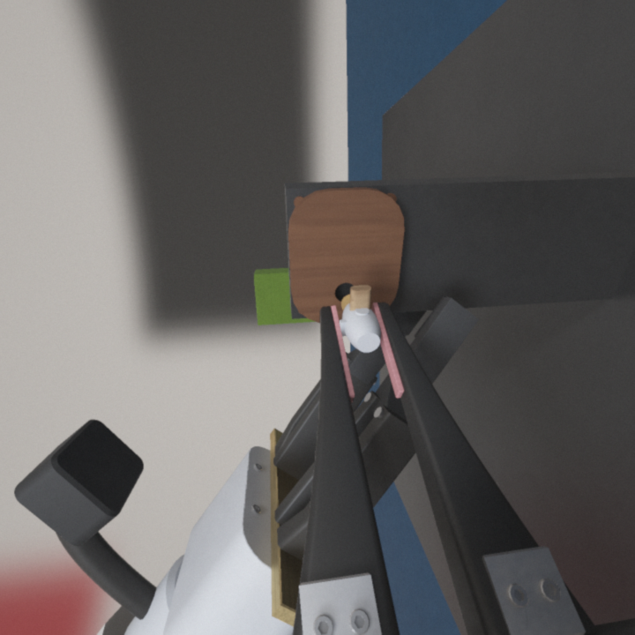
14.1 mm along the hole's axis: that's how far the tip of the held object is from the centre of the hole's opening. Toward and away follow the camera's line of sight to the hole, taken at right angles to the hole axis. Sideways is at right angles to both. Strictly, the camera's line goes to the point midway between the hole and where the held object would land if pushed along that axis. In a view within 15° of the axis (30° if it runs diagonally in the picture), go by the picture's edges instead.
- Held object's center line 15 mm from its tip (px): (358,321)
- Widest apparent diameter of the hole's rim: 22 px
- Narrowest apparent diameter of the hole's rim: 19 px
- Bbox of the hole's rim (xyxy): [334, 282, 355, 302]
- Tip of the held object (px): (350,302)

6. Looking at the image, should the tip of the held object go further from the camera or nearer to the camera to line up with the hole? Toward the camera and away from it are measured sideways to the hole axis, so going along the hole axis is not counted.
Further

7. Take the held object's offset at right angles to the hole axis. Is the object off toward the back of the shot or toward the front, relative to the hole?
Toward the front
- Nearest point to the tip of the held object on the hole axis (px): (351,306)
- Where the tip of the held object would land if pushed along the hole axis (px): (345,288)
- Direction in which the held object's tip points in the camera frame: [-0.13, -0.51, 0.85]
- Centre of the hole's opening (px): (345,292)
